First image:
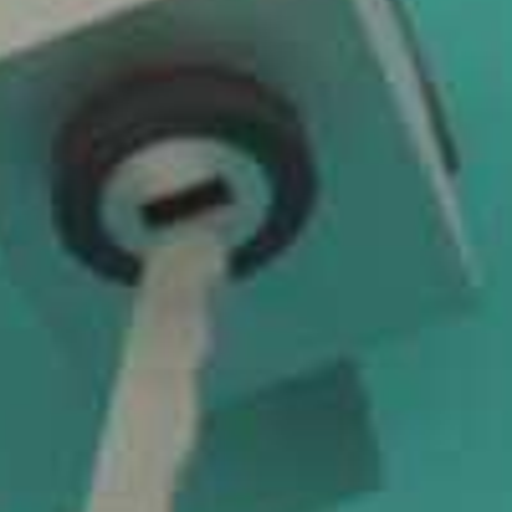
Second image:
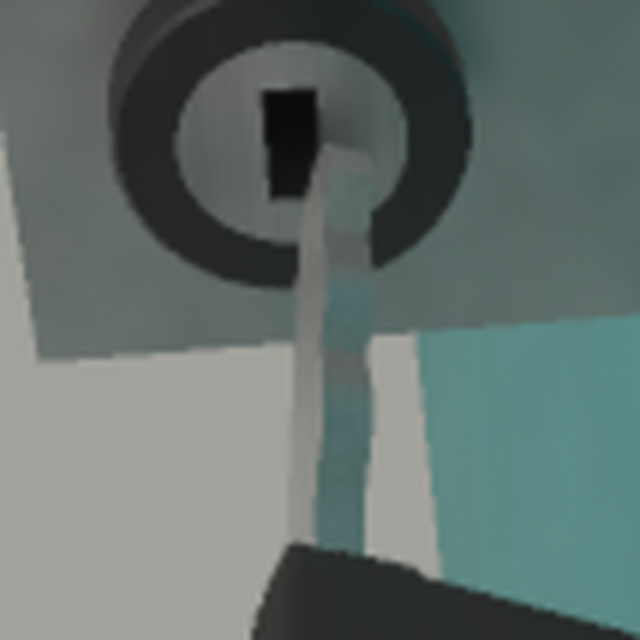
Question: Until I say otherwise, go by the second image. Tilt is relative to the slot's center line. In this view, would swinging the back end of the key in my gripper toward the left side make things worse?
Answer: Yes
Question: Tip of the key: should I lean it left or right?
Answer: Left.
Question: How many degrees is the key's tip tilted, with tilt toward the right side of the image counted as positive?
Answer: 7.1°
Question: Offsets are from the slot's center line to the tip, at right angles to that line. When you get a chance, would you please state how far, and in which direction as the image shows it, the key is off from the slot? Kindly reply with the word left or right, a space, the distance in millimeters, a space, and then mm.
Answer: right 2.5 mm
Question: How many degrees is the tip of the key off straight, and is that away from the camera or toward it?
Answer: 13.9°, toward the camera
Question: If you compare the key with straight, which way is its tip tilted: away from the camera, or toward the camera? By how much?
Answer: Toward the camera, 13.9 degrees
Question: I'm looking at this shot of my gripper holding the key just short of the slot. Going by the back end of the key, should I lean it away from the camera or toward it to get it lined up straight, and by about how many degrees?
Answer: Toward the camera, 13.9°
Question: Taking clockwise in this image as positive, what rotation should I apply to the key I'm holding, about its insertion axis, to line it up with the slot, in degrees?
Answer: -20.6°
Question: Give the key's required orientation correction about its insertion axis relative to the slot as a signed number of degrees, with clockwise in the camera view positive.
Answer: -20.6°
